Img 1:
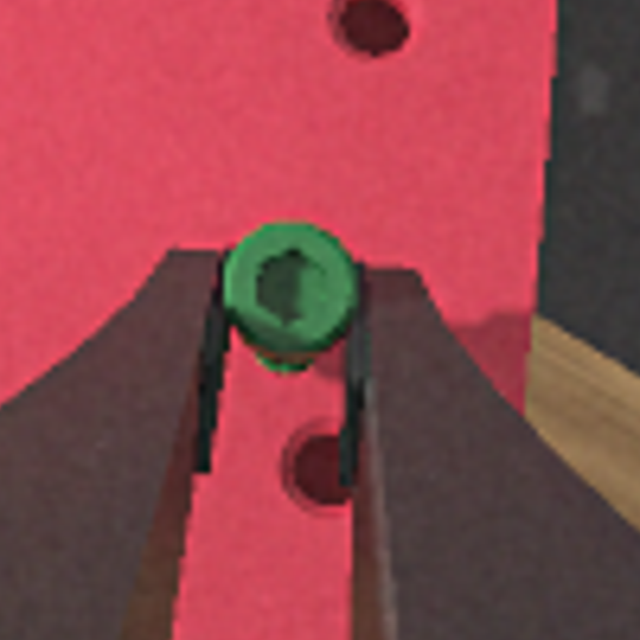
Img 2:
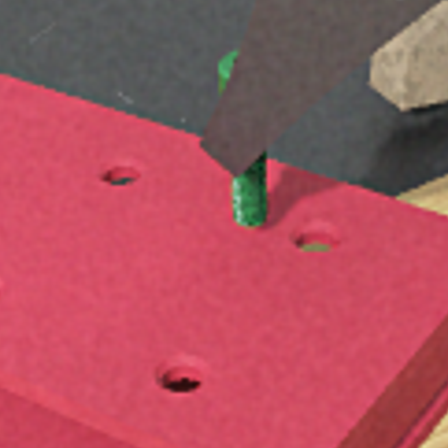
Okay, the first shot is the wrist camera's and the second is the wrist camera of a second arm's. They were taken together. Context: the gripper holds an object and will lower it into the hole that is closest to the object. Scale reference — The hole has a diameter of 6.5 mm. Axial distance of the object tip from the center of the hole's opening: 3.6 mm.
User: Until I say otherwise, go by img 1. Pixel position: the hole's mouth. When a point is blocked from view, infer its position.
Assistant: (331, 467)
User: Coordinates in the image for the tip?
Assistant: (287, 341)
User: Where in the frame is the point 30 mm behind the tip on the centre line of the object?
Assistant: (291, 287)
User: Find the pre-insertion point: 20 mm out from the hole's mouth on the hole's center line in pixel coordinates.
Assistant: (347, 442)
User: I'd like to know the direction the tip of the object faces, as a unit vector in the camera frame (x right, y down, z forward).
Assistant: [0.02, 0.11, 0.99]
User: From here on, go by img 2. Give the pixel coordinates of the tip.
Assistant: (250, 217)
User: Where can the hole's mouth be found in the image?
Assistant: (316, 236)
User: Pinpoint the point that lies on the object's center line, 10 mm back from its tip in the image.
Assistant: (249, 169)
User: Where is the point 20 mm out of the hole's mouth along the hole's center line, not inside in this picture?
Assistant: (314, 136)
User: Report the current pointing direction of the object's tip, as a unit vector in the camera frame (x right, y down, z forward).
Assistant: [0.06, 0.80, 0.60]
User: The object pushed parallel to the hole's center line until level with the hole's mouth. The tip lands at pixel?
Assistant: (250, 234)
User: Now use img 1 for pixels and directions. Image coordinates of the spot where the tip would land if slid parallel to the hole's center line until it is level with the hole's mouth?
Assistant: (285, 348)
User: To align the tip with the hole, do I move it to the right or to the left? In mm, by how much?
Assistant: Right, 4 mm
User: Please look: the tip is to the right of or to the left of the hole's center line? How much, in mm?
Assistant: Left, 4 mm
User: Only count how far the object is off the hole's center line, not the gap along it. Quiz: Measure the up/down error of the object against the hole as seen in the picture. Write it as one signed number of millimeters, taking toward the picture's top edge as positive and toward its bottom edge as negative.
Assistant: +10 mm
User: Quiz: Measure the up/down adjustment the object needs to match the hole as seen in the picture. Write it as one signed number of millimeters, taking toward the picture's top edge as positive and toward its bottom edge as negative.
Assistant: -10 mm
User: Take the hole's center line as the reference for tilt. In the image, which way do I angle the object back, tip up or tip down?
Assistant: Tip down
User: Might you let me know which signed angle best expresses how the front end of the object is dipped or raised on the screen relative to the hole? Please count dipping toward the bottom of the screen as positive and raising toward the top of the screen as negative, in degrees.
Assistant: -2°
